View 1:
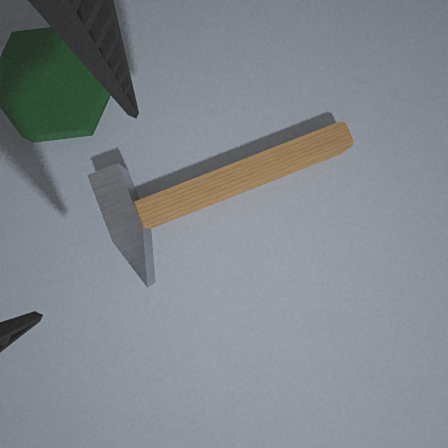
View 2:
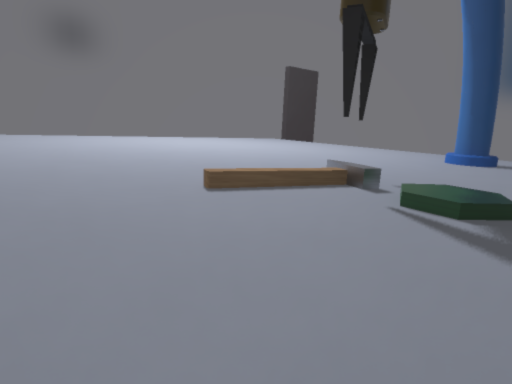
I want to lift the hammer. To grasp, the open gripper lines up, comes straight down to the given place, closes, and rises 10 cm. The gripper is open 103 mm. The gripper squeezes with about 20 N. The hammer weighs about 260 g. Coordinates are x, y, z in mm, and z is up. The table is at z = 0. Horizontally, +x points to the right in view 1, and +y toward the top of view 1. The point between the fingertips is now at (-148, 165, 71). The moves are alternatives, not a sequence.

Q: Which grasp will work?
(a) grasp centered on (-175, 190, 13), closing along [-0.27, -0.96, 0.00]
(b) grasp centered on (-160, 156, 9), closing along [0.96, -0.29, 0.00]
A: (b)

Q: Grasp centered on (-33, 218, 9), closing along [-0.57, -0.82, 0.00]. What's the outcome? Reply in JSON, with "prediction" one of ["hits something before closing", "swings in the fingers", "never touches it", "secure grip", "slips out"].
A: {"prediction": "swings in the fingers"}

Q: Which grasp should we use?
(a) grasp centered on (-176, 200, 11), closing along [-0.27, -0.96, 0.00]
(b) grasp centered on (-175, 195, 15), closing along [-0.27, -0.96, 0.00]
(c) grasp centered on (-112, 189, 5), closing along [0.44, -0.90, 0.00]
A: (c)

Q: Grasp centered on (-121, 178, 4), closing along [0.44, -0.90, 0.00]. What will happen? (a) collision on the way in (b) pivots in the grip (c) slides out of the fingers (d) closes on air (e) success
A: e

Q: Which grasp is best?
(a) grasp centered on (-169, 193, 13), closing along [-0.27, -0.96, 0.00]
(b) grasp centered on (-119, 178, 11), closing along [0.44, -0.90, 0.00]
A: (b)
